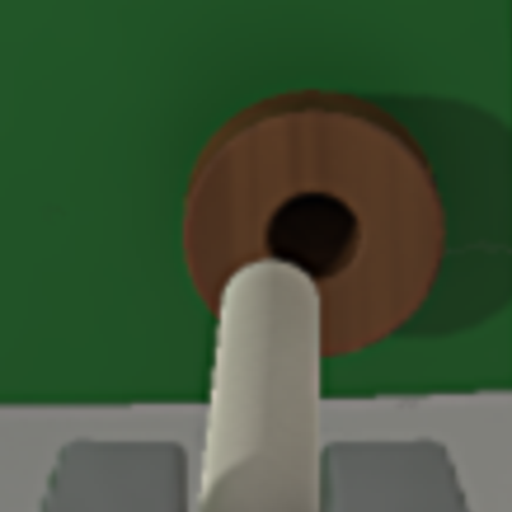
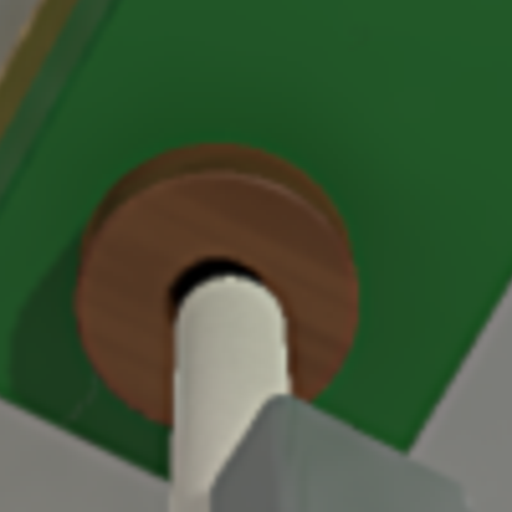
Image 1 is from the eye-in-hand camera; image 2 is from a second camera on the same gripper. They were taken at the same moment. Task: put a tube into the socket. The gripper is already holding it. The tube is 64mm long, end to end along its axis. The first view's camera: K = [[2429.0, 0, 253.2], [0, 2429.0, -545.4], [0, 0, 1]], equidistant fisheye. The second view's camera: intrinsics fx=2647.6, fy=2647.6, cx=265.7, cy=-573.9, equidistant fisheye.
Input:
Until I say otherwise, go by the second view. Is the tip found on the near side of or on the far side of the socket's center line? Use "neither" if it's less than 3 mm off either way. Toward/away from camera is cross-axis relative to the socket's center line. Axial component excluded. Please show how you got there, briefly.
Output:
The second view: tip at x=230, y=327, socket at x=217, y=307
The first view: tip at x=271, y=306, socket at x=314, y=237
Let g be the gap along the axis, d the offset away from the second view's camera, and s the offset to the right in the second view
s ≈ 0.9 mm
In the second view it looks 1.5 mm out along the axis: 0.34 g + 0.94 d - 0.01 s = 1.5
In the first view it looks 5.2 mm out along the axis: 0.29 g - 0.44 d - 0.85 s = 5.2
Solving: g = 14.9 mm, d = -3.8 mm
=> near side

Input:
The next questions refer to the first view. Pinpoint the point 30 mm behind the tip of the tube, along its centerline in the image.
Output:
x=263, y=452

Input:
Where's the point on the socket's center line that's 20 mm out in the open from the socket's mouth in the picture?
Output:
x=320, y=310

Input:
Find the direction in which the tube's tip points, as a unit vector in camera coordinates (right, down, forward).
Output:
[0.02, 0.01, 1.00]

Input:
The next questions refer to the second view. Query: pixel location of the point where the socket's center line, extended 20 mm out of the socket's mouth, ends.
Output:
x=220, y=402

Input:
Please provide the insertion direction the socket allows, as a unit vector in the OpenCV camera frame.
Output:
[-0.03, -0.02, 1.00]

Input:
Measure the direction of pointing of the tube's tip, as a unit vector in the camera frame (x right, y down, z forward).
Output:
[-0.02, 0.02, 1.00]

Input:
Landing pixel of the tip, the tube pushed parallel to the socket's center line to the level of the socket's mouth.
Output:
x=227, y=260

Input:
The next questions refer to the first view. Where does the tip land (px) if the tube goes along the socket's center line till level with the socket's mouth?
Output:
x=269, y=252

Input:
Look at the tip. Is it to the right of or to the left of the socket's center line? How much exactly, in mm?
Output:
left, 3.8 mm
